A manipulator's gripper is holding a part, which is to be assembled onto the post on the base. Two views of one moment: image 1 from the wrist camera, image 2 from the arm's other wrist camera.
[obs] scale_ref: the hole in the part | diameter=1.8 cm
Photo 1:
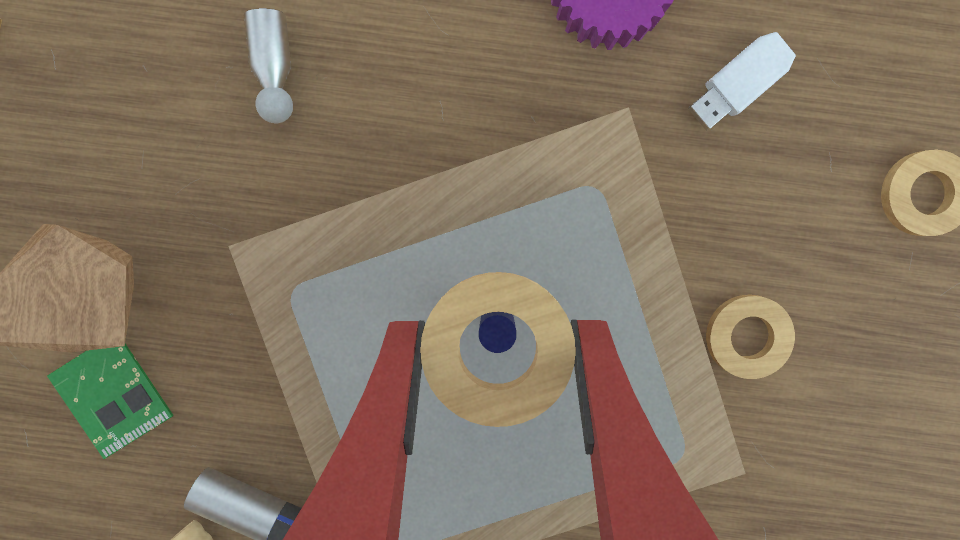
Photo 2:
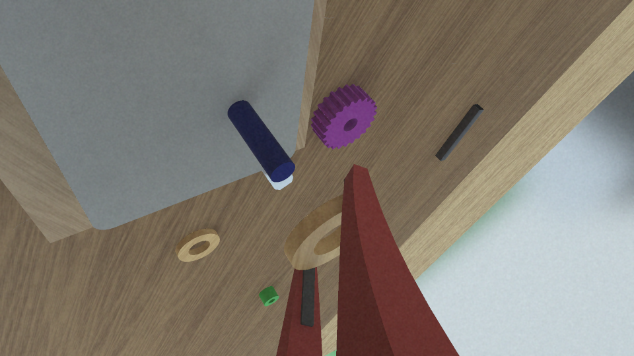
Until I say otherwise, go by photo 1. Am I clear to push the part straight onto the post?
Yes. It's lined up and straight, so push it straight on.
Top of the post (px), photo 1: (497, 334)
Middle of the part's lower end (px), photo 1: (497, 346)
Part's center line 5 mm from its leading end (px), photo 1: (497, 350)
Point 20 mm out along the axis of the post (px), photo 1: (497, 348)
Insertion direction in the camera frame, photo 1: [0.01, -0.08, 1.00]
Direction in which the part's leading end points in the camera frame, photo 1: [0.01, -0.08, 1.00]
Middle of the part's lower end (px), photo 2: (326, 225)
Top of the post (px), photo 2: (283, 172)
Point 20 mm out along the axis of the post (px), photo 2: (310, 211)
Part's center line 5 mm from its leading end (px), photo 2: (334, 236)
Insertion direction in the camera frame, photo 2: [-0.54, -0.70, 0.46]
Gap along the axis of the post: 28 mm
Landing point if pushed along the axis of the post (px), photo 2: (287, 171)
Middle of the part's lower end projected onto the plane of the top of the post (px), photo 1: (497, 326)

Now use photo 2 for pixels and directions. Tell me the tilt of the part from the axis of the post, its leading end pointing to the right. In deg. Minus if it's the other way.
0
